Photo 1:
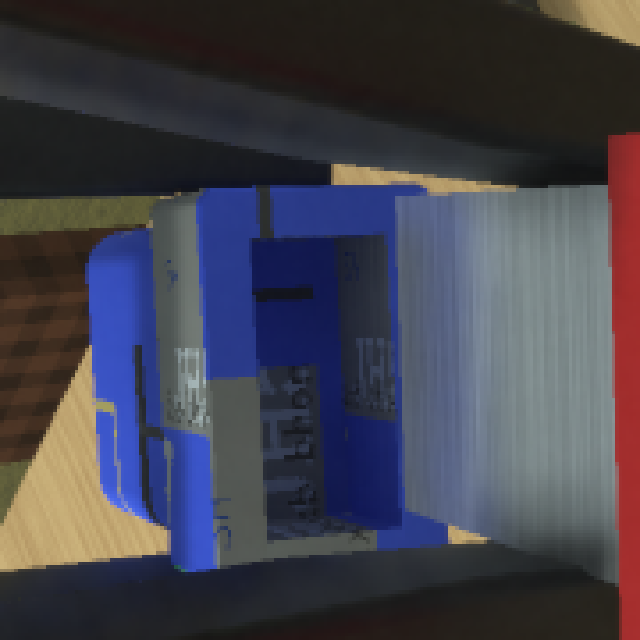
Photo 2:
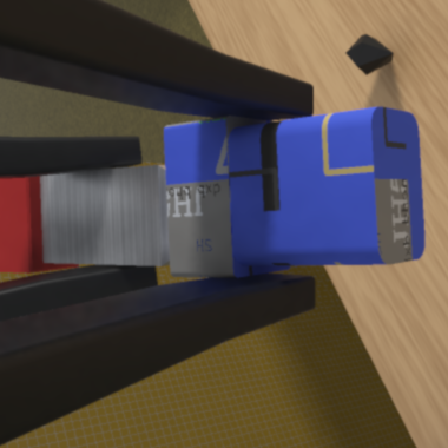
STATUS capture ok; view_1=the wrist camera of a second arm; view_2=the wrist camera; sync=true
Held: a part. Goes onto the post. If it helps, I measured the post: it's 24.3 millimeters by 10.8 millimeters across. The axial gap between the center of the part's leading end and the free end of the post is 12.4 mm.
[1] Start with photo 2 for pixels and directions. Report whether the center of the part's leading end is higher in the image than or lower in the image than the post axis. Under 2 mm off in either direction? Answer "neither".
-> higher
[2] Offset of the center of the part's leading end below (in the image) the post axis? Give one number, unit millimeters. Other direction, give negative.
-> -3.2
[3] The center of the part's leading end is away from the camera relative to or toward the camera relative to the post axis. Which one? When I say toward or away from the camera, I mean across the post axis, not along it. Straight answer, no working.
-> toward
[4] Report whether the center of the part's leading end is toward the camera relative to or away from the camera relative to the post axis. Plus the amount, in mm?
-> toward, 7.2 mm
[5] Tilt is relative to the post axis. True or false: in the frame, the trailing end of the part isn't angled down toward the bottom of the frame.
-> True
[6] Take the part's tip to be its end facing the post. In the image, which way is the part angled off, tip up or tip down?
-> Tip down
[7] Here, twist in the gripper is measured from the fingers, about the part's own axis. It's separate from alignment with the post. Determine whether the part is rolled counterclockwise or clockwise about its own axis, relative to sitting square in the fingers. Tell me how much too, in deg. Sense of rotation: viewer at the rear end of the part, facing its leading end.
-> 0°
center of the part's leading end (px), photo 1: (327, 385)
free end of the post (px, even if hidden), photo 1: (458, 348)
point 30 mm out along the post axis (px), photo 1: (350, 334)
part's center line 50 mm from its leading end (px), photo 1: (193, 369)
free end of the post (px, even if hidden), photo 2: (182, 214)
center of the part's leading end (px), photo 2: (198, 200)
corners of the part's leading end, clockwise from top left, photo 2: (162, 124), (223, 130), (230, 269), (169, 278)
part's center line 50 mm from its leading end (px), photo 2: (391, 186)
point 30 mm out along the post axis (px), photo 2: (279, 212)
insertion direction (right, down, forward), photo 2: [-0.85, 0.03, 0.53]
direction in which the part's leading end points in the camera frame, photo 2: [-0.84, 0.06, 0.53]
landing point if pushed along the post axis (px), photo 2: (159, 202)
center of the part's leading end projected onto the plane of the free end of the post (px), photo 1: (371, 395)
